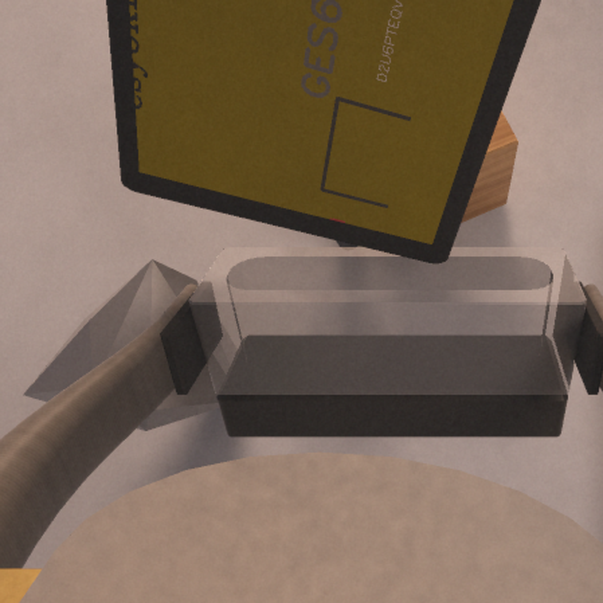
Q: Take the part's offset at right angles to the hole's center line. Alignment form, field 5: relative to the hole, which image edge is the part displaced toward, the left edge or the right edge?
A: Left edge
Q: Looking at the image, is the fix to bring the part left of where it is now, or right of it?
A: The fix is to bring it right.
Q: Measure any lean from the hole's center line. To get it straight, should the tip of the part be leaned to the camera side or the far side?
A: Lean it 8° to the camera side.
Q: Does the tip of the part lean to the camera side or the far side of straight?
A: It leans to the far side, by 8°.
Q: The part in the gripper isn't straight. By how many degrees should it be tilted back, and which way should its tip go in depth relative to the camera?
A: 8°, tip toward the camera
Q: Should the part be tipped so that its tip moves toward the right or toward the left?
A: Its tip should move toward the right.
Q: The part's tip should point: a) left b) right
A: b
